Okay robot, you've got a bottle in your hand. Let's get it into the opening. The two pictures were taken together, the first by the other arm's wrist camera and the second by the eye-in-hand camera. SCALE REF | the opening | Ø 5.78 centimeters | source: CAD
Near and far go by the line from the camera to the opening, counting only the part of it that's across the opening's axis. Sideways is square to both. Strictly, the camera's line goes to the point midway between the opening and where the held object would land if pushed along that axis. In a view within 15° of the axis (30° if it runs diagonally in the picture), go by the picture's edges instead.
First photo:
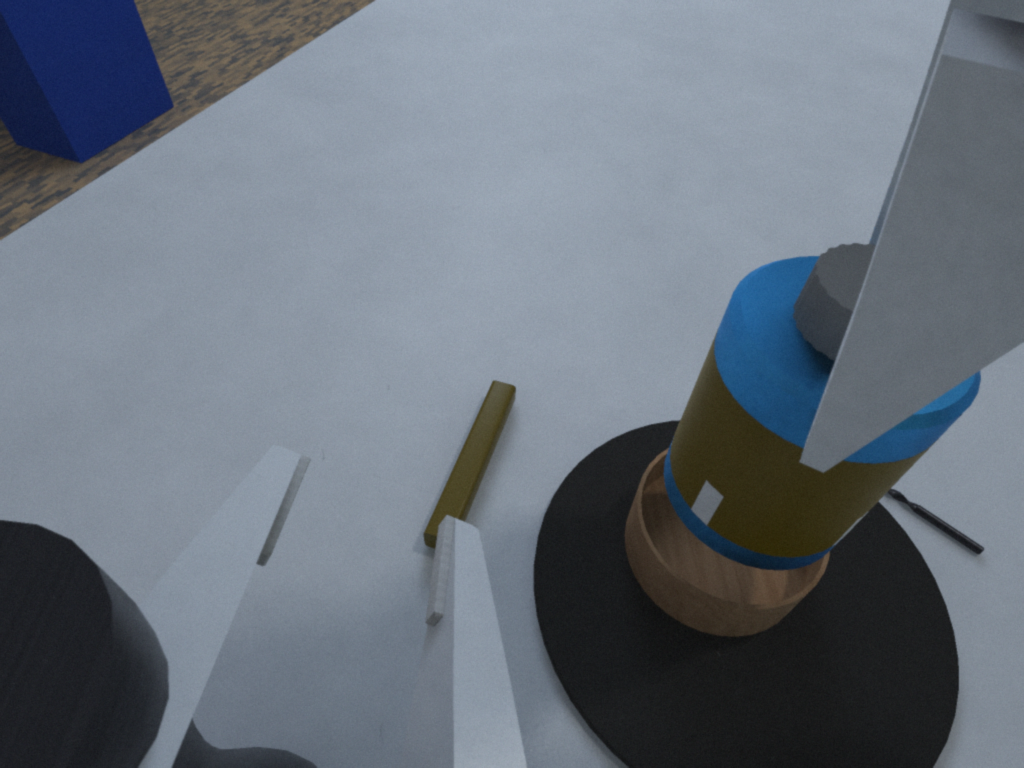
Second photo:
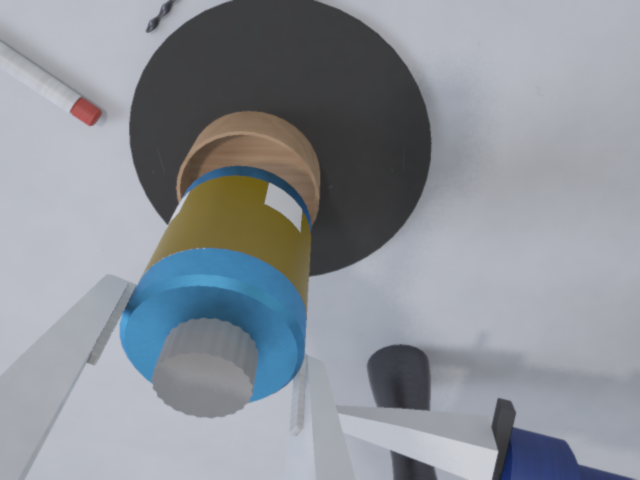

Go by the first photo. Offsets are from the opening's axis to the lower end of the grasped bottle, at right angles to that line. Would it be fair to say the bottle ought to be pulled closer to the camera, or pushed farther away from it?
pushed
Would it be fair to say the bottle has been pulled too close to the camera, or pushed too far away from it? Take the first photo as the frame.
pulled
